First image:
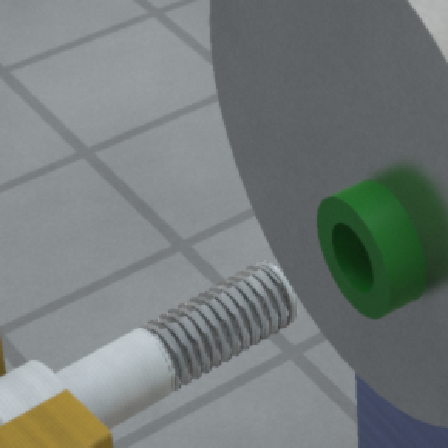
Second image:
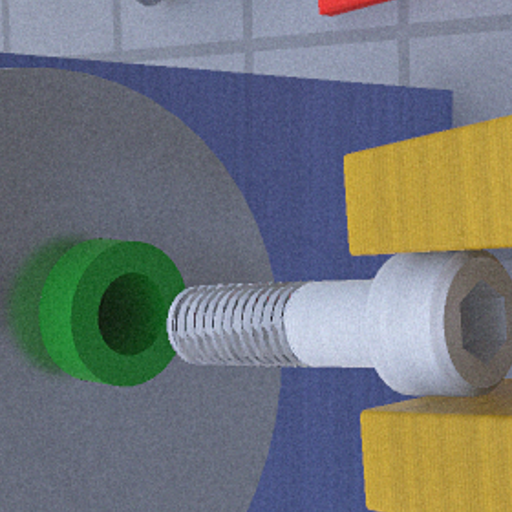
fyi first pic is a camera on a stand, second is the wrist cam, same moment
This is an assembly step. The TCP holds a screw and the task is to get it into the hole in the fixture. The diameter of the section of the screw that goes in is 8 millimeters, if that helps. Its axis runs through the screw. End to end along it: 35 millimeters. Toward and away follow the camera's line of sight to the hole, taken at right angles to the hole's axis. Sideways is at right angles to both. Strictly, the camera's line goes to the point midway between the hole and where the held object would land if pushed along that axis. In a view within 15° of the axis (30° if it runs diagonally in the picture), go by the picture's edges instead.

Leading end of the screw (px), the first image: (276, 291)
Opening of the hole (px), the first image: (352, 257)
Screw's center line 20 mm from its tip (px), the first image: (120, 379)
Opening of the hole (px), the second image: (132, 314)
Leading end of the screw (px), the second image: (196, 325)
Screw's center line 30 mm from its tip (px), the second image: (436, 322)
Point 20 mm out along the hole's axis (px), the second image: (272, 332)
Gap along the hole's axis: 9.8 mm
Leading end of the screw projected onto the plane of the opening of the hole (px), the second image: (130, 316)
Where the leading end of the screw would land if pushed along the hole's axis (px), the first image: (351, 255)
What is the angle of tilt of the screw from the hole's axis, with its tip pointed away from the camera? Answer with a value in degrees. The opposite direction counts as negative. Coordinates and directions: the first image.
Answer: 5
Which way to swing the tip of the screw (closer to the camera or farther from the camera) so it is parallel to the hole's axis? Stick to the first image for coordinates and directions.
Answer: Closer
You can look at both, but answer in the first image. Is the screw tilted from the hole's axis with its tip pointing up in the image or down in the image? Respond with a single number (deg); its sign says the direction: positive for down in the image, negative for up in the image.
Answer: -4
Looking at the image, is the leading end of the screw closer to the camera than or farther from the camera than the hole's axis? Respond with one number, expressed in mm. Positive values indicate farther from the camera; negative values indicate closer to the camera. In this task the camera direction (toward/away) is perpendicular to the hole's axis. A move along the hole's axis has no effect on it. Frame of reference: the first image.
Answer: 0.1
